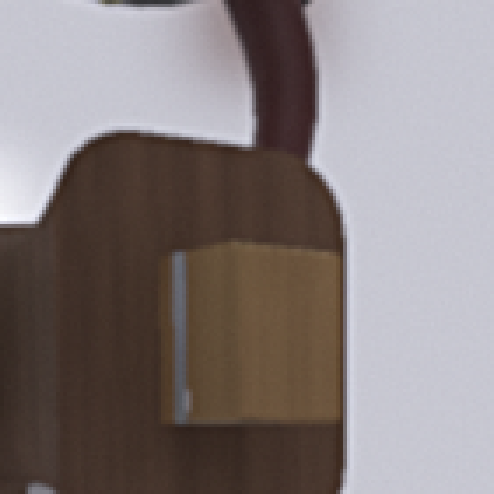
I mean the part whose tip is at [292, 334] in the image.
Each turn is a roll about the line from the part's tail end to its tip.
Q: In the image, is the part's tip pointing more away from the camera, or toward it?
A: Toward

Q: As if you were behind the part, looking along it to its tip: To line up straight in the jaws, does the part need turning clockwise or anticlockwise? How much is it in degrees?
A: Anticlockwise, 9°
